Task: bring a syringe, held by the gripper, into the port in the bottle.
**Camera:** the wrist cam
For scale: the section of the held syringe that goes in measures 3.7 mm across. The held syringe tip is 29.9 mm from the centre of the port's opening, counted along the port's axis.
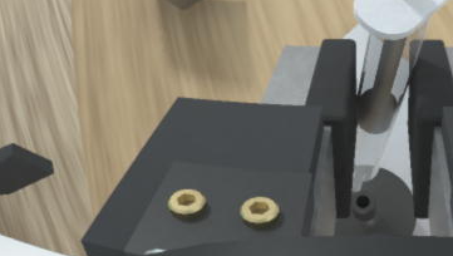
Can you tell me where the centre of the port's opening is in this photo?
(362, 201)

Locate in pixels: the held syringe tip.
(355, 187)

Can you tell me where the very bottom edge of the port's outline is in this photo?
(362, 208)

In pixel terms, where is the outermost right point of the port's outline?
(369, 201)

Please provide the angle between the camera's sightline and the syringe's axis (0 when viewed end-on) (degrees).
19

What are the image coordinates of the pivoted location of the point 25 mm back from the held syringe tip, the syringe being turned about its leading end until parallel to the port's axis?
(351, 164)

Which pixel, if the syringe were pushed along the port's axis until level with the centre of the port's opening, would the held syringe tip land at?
(359, 206)

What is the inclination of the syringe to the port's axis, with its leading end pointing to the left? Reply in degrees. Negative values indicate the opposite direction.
7

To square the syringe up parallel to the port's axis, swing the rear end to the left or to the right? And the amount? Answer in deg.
7 degrees left

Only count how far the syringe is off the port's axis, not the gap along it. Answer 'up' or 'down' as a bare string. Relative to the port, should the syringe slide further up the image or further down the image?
up

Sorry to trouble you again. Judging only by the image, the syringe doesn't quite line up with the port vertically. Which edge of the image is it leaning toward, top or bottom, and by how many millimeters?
Bottom, 1.9 mm

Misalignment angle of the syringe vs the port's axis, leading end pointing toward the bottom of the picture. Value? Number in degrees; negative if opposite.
5
